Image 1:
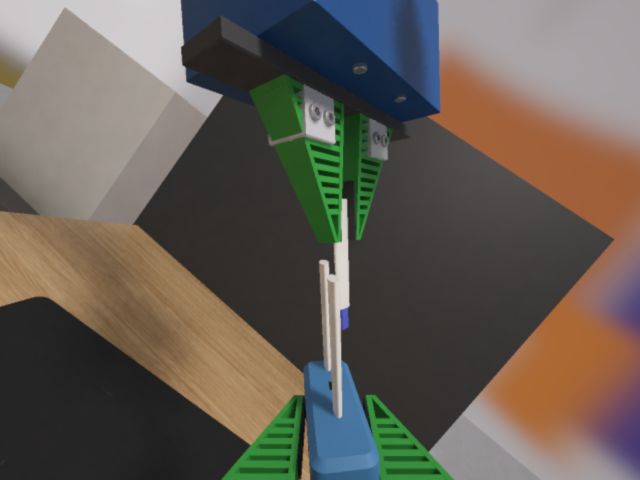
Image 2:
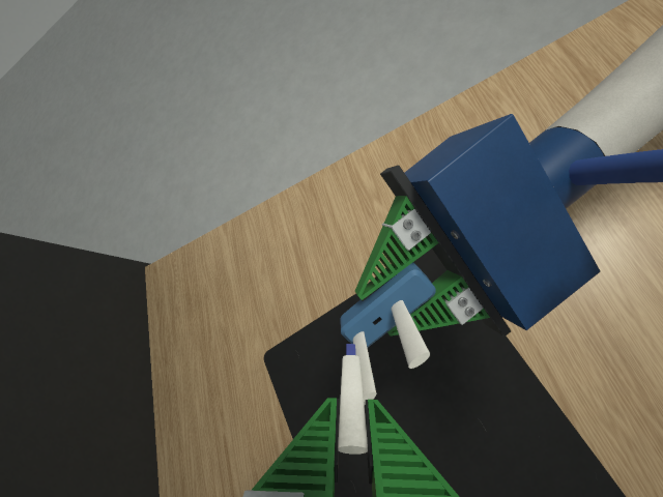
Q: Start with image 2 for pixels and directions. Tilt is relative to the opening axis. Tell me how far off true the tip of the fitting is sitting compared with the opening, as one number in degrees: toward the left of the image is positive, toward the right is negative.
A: -3°
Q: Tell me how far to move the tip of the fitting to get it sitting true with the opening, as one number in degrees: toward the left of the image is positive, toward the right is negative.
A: 3°
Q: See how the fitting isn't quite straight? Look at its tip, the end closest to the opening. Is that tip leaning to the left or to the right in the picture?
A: Right
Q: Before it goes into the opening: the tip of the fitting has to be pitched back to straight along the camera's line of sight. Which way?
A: Away from the lens
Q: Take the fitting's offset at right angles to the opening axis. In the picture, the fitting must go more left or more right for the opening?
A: More right
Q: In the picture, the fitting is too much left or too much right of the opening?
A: Too much left
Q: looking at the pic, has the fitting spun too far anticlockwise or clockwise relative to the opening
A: clockwise
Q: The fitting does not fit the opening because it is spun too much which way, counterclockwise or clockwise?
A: clockwise
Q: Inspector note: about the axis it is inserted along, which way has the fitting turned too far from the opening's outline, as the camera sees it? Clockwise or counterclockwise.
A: clockwise
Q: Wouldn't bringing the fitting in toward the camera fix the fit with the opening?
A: Yes
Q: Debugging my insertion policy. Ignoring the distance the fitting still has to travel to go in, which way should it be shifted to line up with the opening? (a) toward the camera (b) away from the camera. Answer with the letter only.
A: a
